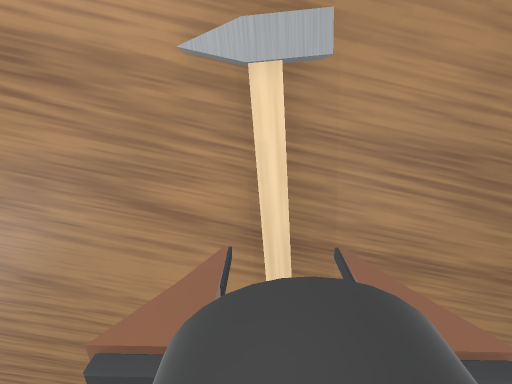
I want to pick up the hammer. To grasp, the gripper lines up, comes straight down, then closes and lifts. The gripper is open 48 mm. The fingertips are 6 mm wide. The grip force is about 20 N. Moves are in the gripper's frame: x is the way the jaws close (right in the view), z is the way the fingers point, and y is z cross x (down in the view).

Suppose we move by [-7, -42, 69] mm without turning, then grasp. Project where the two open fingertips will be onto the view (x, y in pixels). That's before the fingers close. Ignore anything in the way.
[230, 140] and [302, 140]

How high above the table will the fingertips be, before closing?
8 mm

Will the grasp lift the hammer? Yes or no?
Yes

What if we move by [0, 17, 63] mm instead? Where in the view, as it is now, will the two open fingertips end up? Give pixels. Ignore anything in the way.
[242, 222] and [308, 223]
